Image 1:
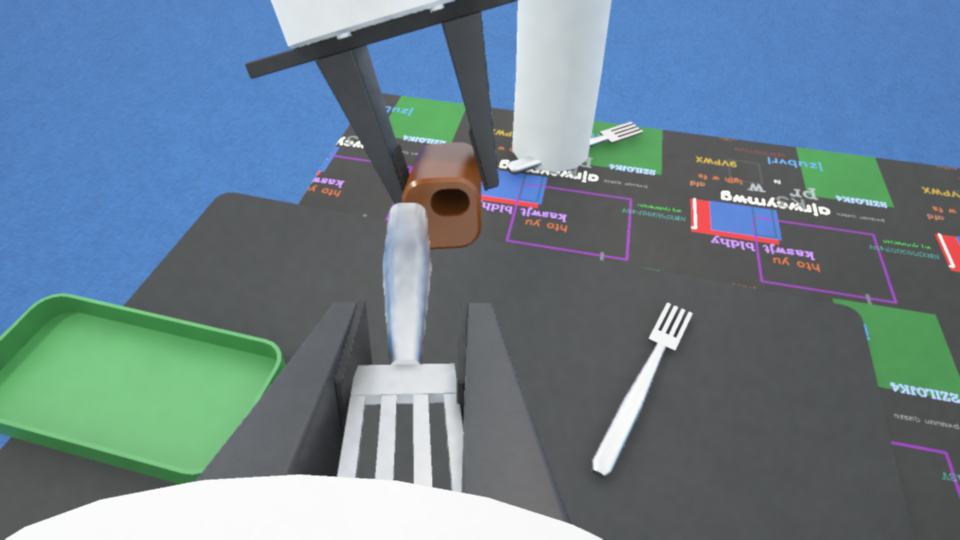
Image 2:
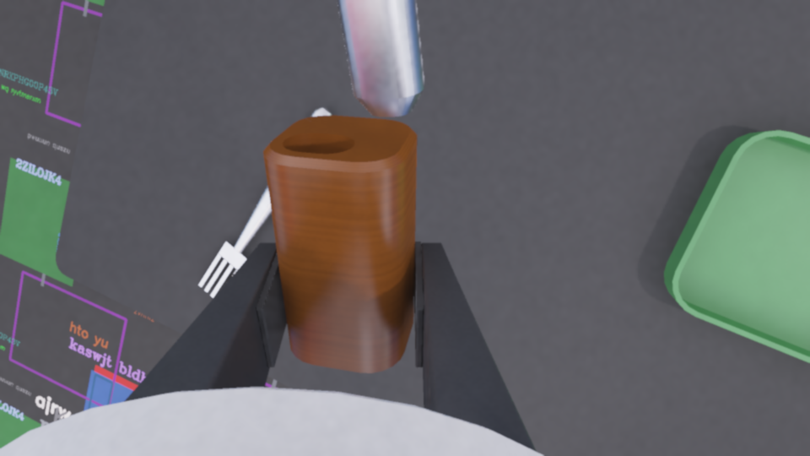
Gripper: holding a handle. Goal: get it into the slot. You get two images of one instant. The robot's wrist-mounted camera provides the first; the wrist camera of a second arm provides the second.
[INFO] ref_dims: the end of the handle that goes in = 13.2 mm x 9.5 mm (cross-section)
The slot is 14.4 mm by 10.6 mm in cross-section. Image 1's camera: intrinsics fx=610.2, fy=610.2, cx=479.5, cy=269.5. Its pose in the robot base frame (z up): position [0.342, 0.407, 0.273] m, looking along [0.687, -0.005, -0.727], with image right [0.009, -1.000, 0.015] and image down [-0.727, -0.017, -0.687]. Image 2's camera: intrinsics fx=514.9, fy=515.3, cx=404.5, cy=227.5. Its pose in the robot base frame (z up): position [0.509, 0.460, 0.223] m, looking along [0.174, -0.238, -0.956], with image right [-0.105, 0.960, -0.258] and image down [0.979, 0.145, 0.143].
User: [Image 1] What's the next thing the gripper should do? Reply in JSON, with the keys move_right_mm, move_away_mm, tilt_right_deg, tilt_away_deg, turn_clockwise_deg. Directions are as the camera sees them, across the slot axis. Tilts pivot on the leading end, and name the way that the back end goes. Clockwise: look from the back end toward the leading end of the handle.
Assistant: {"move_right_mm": 13.8, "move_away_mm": -4.7, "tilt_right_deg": -5, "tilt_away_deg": 6, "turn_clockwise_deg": -6}
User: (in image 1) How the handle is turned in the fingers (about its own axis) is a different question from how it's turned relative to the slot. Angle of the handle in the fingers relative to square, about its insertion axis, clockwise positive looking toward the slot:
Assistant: +2°
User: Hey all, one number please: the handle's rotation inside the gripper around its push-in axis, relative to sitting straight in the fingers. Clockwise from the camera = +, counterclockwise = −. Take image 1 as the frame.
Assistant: 2°
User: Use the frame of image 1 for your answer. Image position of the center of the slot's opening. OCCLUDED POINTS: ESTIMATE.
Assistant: (450, 202)
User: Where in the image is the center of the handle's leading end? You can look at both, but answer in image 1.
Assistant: (407, 212)
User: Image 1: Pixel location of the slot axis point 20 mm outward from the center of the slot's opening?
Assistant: (447, 222)
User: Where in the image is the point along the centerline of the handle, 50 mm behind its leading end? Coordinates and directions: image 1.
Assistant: (407, 262)
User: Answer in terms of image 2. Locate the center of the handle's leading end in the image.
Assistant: (391, 111)
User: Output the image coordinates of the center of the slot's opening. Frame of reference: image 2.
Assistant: (318, 143)
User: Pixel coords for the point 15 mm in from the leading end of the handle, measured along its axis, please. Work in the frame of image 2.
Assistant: (379, 26)
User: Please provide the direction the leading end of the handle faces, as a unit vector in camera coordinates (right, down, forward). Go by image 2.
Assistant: [0.12, 0.83, 0.54]
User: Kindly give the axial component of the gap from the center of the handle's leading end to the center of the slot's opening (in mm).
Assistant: 7.3 mm
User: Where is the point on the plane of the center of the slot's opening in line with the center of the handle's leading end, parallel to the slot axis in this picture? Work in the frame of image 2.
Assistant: (391, 148)
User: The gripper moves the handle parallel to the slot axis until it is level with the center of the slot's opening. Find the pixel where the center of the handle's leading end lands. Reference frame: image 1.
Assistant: (410, 205)
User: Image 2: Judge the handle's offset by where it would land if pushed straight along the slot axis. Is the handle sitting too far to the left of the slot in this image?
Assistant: No
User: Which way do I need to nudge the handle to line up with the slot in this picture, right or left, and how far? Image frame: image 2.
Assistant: Left, 14.1 mm
